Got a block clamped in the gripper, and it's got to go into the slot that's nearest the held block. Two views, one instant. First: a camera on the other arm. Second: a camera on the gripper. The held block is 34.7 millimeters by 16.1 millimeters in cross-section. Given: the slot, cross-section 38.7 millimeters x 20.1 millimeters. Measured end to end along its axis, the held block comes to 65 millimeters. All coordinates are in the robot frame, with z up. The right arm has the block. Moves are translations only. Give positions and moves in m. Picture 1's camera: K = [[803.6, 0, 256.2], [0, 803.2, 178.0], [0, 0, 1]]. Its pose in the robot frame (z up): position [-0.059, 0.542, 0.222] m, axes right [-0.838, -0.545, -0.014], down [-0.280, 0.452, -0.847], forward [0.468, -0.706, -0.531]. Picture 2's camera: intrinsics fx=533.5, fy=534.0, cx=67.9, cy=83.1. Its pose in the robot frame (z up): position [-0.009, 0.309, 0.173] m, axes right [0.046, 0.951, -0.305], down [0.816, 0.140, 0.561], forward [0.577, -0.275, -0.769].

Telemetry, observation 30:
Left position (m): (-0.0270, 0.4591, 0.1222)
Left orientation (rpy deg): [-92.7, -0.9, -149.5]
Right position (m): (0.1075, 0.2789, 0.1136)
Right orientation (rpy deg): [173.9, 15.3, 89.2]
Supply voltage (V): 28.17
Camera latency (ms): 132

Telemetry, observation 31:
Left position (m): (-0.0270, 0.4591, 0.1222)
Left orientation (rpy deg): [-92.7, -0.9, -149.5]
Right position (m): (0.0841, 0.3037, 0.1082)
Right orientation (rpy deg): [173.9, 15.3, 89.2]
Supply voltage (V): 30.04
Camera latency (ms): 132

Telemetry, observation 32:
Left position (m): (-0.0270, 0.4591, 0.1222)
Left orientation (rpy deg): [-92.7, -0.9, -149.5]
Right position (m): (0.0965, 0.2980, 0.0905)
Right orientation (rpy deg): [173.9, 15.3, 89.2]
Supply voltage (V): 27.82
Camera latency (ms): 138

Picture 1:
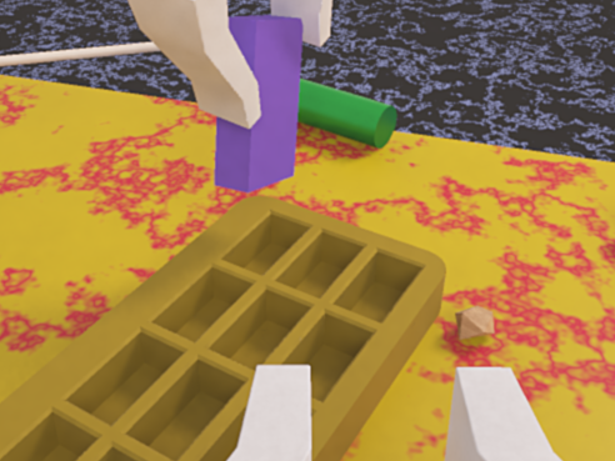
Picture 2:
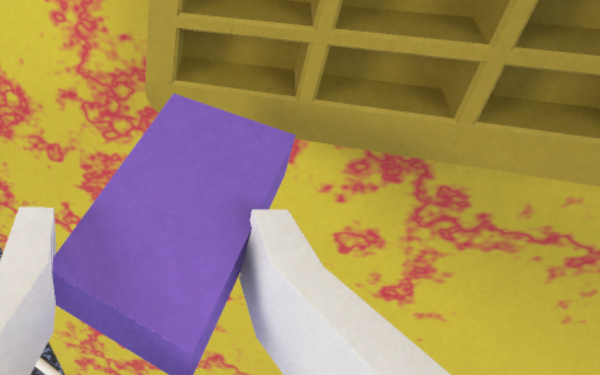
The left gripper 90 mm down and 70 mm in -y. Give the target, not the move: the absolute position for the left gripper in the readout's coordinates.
(-0.0270, 0.3891, 0.0322)
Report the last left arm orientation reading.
[-92.7, -0.9, -149.5]
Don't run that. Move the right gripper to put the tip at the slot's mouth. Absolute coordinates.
(0.0912, 0.2982, 0.0623)
